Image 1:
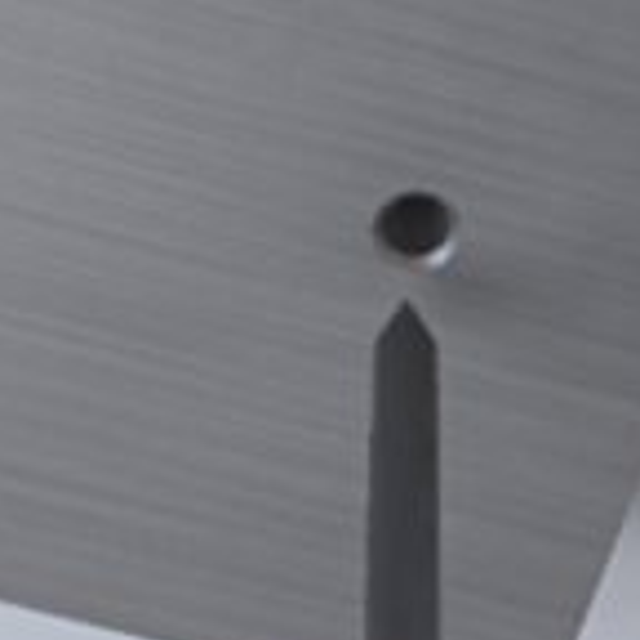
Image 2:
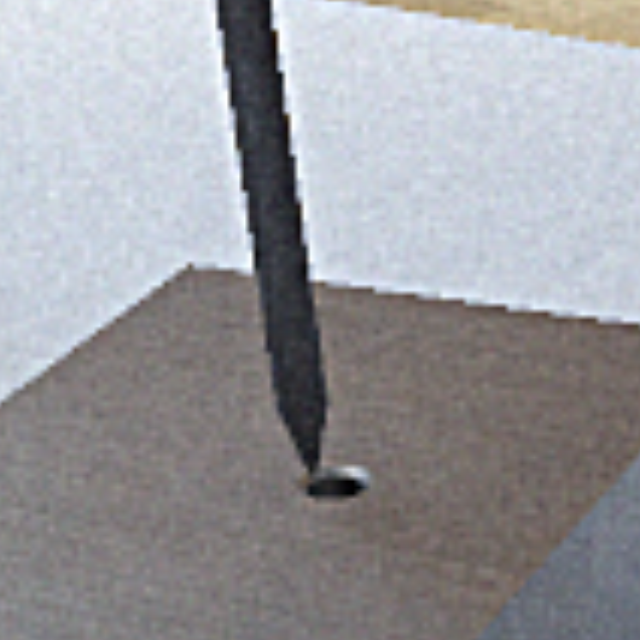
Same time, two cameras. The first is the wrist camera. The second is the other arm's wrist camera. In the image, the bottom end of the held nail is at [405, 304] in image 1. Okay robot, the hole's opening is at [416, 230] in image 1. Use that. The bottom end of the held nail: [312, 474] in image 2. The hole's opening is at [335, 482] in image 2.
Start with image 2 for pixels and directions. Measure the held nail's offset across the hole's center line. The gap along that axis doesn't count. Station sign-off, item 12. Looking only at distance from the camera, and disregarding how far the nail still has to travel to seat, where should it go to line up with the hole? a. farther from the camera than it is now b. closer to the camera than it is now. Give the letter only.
a
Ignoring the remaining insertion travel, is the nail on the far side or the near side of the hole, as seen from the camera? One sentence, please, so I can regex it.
It is on the near side.
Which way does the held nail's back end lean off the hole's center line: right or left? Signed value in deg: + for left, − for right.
2
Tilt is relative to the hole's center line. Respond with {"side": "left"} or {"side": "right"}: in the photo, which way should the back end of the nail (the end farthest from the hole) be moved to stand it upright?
{"side": "right"}
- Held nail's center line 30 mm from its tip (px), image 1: [403, 566]
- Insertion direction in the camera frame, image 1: [0.02, -0.36, 0.93]
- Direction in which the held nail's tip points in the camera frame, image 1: [0.06, -0.35, 0.94]
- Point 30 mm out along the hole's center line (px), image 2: [298, 131]
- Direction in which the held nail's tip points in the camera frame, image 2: [0.17, 0.94, 0.31]
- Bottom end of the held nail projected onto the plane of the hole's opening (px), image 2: [315, 505]
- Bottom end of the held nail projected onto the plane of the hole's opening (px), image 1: [404, 284]
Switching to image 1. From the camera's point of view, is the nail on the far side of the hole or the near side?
The far side
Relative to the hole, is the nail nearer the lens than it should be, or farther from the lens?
Farther
